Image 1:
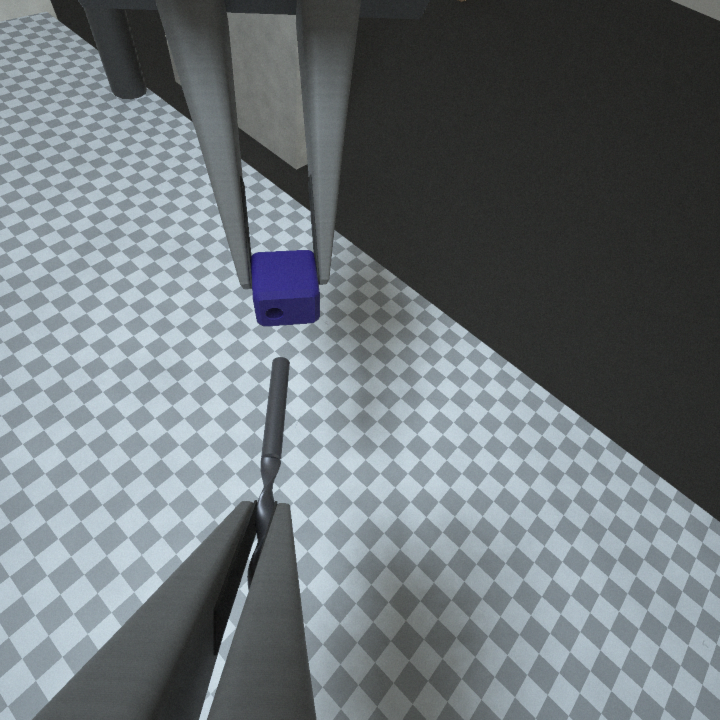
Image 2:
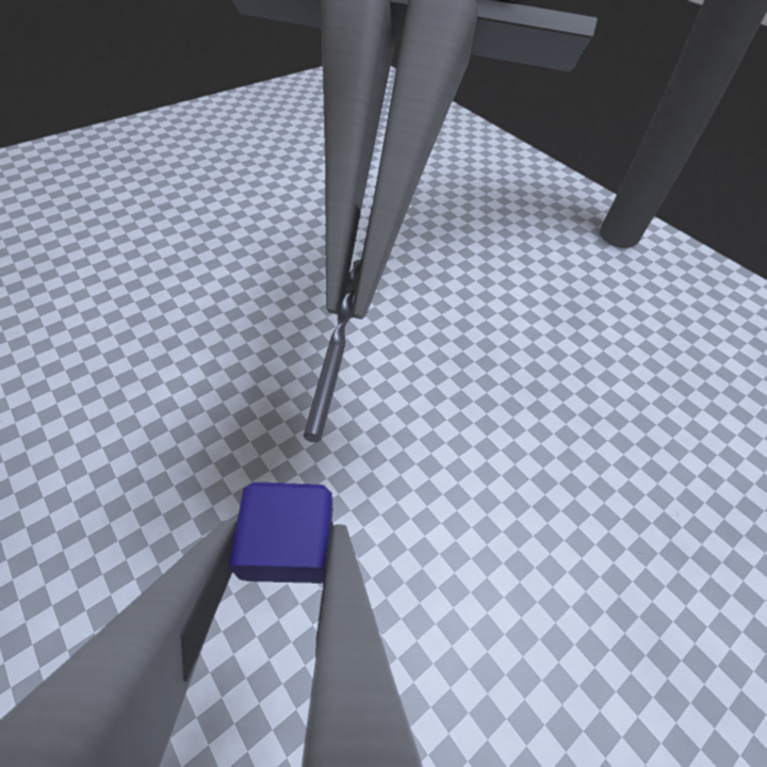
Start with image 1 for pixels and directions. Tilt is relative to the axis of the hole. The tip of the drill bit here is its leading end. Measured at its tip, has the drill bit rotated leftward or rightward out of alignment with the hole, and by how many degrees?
Rightward, 8.3°

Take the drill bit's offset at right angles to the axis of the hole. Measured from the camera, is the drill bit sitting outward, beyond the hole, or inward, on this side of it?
Outward

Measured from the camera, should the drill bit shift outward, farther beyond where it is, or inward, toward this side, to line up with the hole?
Inward

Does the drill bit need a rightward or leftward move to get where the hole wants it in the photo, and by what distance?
Leftward, 1.2 mm

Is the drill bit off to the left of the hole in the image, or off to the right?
It's off to the right.
